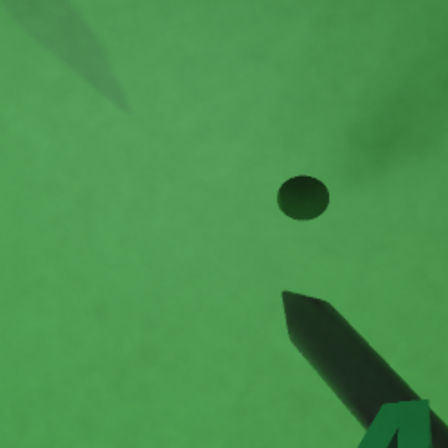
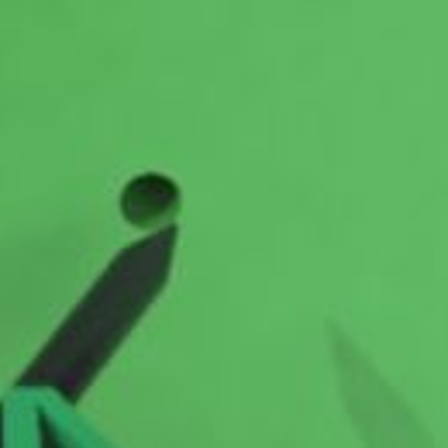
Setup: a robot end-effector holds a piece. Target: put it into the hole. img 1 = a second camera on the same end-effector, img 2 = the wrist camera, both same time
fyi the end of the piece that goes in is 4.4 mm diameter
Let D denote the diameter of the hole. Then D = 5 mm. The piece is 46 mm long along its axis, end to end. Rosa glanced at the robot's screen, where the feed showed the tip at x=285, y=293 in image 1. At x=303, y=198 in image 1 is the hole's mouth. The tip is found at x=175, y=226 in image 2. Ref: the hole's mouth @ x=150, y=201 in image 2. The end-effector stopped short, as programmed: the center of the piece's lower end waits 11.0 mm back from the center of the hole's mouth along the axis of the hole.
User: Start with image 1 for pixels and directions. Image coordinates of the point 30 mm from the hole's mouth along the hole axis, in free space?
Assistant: x=269, y=421
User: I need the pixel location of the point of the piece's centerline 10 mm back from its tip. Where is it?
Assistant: x=327, y=341
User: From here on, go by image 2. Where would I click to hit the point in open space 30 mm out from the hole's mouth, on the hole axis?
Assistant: x=182, y=375
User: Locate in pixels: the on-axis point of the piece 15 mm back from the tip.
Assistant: x=94, y=330
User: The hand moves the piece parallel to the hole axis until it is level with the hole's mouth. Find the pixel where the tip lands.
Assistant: x=163, y=170
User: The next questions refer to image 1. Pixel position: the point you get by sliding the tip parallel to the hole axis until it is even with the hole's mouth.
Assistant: x=295, y=223
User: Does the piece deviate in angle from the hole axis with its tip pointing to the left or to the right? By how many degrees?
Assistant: 24° left
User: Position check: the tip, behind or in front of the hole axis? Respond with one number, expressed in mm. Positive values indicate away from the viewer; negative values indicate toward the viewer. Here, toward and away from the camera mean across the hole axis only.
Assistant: 2.8
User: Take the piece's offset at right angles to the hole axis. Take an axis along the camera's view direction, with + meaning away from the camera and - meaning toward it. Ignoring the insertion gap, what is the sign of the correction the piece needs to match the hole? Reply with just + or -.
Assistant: -
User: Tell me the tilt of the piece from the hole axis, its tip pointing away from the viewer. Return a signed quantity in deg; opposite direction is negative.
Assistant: 15
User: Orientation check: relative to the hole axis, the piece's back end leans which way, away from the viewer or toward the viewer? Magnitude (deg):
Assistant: 15° toward
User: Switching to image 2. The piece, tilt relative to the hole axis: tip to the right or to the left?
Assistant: Right
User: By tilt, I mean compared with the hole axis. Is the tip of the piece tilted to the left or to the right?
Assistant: The tip is tilted to the right.
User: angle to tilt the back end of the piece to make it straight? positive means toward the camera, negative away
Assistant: +3°
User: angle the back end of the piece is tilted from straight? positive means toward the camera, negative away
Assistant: -3°
